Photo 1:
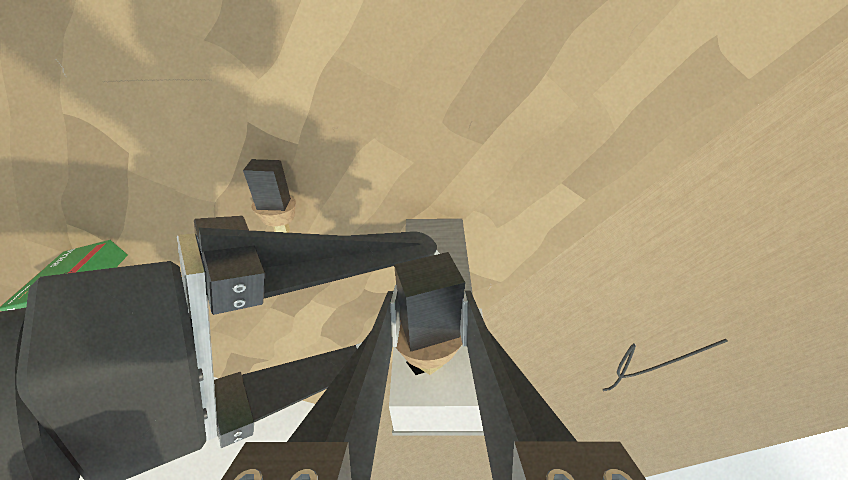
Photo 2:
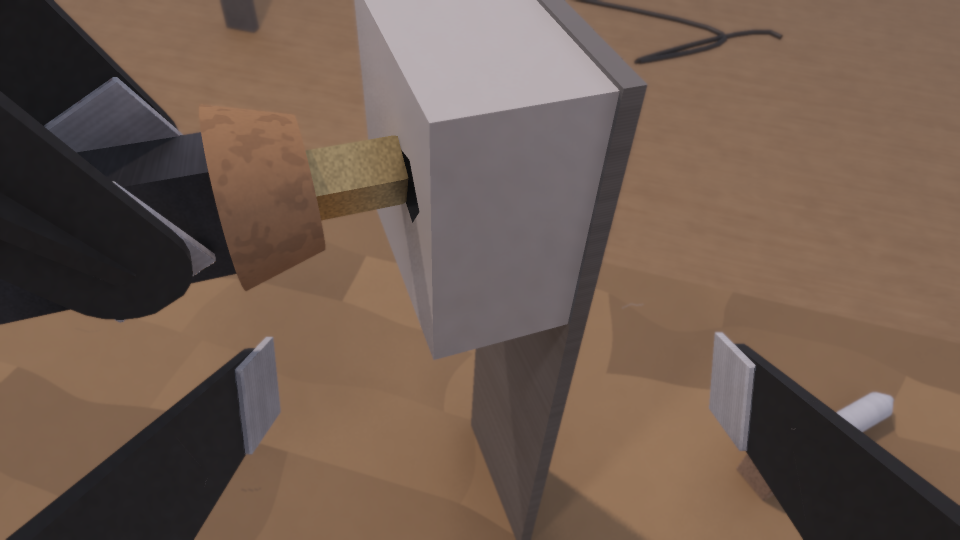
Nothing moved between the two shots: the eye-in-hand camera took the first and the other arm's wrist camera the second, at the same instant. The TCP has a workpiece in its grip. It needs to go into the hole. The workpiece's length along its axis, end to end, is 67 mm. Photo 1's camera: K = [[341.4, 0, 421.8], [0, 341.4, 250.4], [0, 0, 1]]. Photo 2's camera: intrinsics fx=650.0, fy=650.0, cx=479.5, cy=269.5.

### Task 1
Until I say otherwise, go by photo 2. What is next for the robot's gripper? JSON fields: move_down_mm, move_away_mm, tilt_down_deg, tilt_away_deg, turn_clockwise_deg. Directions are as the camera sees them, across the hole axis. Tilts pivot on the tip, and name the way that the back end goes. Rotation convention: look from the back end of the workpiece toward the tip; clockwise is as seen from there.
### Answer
{"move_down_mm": 3.6, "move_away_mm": -3.2, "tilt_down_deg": 0, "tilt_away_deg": 0, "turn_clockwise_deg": 18}
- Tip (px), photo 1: x=429, y=363
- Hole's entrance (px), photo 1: x=420, y=362
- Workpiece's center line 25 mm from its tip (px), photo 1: x=429, y=335
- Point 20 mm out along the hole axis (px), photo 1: x=419, y=340
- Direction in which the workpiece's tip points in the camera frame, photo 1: [0.02, 0.74, 0.68]
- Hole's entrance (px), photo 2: x=407, y=184
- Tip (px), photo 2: x=399, y=166
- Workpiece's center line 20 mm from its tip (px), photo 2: x=288, y=186
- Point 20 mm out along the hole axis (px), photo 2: x=294, y=206
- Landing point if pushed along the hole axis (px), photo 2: x=400, y=166
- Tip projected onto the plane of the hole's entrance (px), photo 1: x=429, y=363
